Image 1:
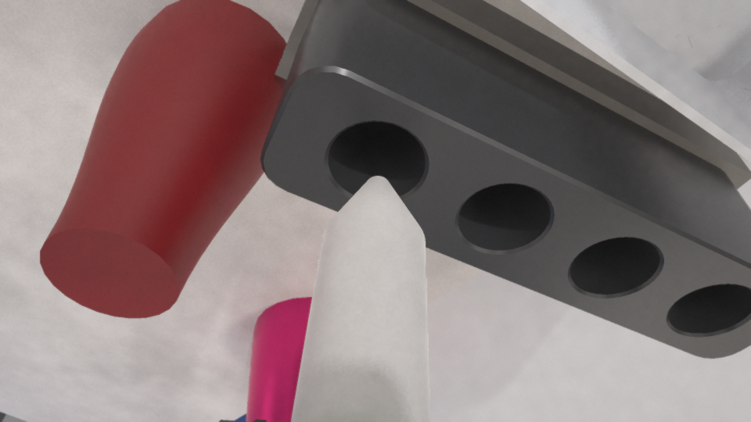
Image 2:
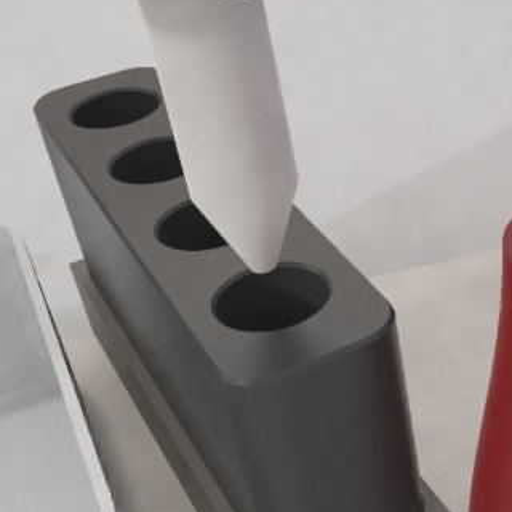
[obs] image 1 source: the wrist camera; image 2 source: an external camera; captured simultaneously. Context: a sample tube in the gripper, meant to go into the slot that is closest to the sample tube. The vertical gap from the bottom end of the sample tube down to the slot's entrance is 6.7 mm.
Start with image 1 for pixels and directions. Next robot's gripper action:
It's lined up and straight, so slide it straight in.
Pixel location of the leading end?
[378, 184]
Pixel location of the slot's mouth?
[376, 165]
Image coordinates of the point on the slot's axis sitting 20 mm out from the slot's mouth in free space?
[371, 224]
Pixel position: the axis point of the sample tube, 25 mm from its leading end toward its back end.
[372, 269]
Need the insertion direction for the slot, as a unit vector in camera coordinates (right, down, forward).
[0.05, -0.67, 0.74]
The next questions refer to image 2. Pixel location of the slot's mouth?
[271, 295]
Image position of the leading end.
[263, 265]
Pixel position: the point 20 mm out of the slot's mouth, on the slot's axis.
[251, 208]
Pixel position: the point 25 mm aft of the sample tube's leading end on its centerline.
[237, 152]
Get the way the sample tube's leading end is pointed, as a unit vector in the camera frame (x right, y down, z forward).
[0.07, 0.79, 0.60]
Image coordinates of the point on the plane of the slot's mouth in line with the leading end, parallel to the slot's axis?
[270, 293]
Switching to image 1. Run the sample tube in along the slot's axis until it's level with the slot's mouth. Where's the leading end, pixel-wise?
[379, 166]
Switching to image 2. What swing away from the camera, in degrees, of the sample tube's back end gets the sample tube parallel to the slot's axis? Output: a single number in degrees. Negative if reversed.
0
